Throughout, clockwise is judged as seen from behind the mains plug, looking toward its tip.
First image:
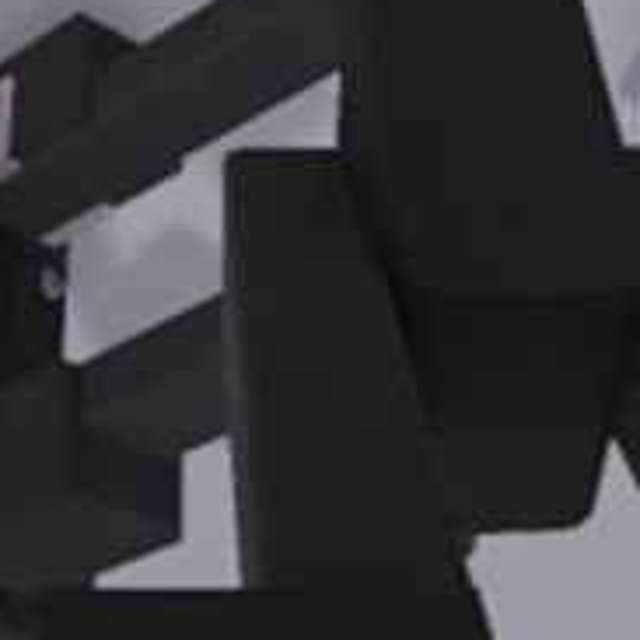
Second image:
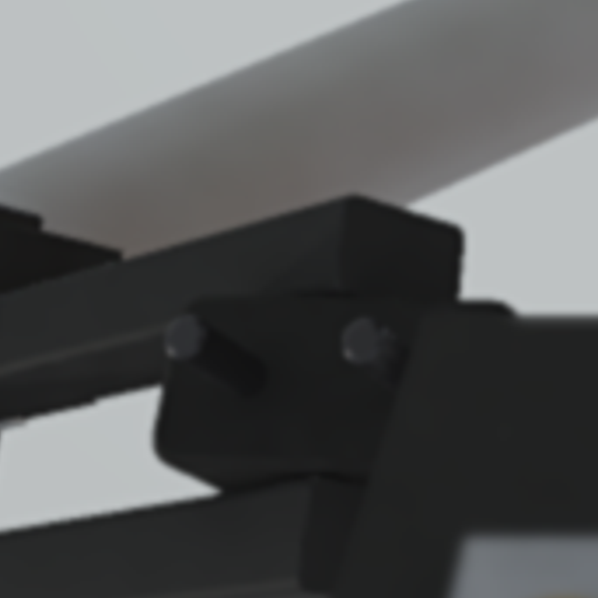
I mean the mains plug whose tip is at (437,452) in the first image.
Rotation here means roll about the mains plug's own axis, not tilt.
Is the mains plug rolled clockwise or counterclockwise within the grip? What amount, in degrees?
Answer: counterclockwise, 2°
